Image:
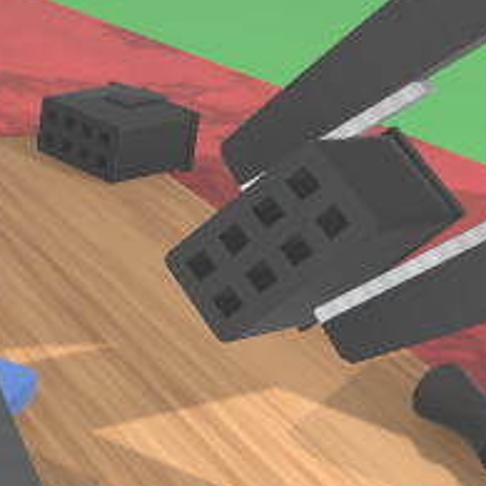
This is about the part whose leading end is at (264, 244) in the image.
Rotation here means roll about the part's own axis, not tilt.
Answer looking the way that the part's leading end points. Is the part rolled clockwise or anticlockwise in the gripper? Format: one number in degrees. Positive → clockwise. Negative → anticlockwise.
+9

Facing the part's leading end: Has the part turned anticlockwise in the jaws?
Yes
